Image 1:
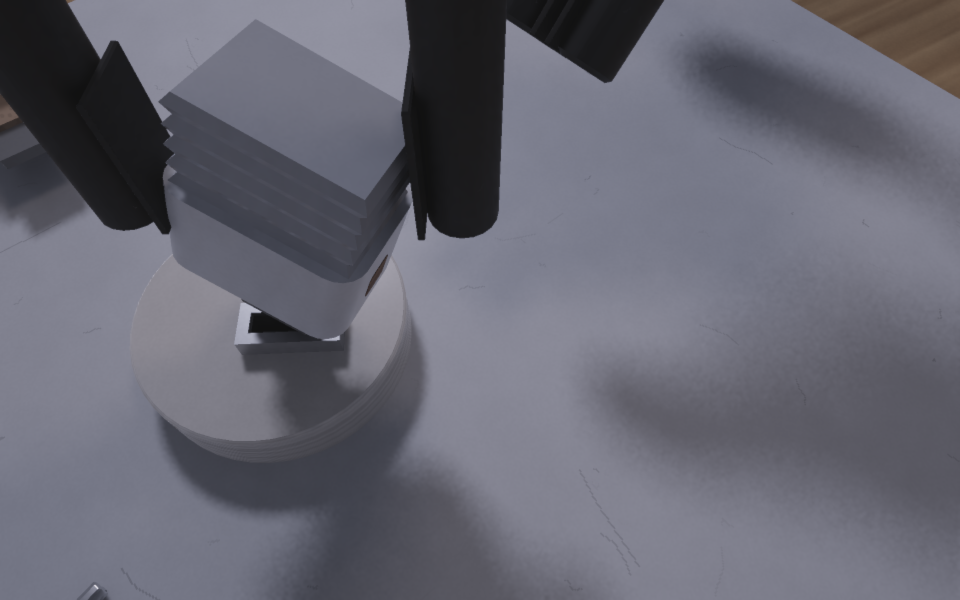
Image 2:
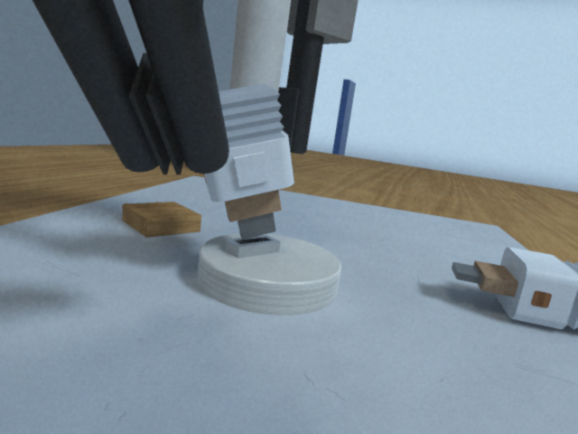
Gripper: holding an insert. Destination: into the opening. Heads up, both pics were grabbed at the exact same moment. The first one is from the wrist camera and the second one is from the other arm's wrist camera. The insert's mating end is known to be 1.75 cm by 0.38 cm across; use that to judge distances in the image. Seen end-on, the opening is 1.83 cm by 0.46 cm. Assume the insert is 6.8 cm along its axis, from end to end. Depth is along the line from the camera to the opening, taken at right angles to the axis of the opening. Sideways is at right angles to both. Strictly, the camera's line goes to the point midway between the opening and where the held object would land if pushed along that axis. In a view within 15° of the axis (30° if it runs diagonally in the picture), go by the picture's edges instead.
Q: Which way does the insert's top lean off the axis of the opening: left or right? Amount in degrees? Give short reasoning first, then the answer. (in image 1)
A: Bottom at (278, 312)
50 mm back along its center line: (296, 180)
If it were straight, that would be at (200, 171)
The difference has a component of 80.6 px right
At about 5.83 px/mm, that's 80.6 / 5.83 = 13.8 mm
Its top leans asin(13.8 / 50) = 16° that way, so its bottom points left
Answer: 16° right

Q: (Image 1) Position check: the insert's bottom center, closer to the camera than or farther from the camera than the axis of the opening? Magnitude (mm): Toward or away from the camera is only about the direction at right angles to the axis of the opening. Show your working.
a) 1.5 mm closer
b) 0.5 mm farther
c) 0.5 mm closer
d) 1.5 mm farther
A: Image 1: bottom at (278, 312), opening at (289, 321)
Image 2: bottom at (258, 234), opening at (253, 240)
Let g be the gap along the axis, d the offset away from image 1's camera, and s the offset to the right in image 1
s ≈ -1.4 mm
In image 1 it looks 3.0 mm out along the axis: 0.54 g + 0.84 d + 0.01 s = 3.0
In image 2 it looks 3.3 mm out along the axis: 0.95 g - 0.11 d - 0.28 s = 3.3
Solving: g = 3.2 mm, d = 1.5 mm
Answer: d

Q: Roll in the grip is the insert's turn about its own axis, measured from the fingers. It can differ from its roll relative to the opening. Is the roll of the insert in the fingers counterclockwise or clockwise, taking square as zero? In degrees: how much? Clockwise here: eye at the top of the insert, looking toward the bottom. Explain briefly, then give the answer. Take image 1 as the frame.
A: Across its bottom, its midline runs from (247, 296) to (308, 329)
Square in the fingers, that would run from (242, 306) to (312, 319)
So it's rolled about 21° clockwise
Answer: 21° clockwise

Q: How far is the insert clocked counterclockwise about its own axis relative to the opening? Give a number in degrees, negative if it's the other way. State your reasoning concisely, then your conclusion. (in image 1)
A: Across its bottom, its midline runs from (247, 296) to (308, 329)
Matched to the opening, that would run from (241, 308) to (313, 316)
So it's rolled about 25° clockwise
Answer: -25

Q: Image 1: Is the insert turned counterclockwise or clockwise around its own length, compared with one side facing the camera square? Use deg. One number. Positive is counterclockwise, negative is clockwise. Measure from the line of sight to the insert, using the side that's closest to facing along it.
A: -25
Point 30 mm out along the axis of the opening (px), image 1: (251, 251)
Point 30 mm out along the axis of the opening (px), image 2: (260, 180)
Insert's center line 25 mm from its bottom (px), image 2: (250, 187)
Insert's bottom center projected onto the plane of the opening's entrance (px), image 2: (257, 240)
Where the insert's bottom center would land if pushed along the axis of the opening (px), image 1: (281, 319)

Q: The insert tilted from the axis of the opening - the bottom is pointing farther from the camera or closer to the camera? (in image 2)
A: Farther

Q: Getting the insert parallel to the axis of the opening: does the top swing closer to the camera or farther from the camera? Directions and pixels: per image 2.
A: Farther
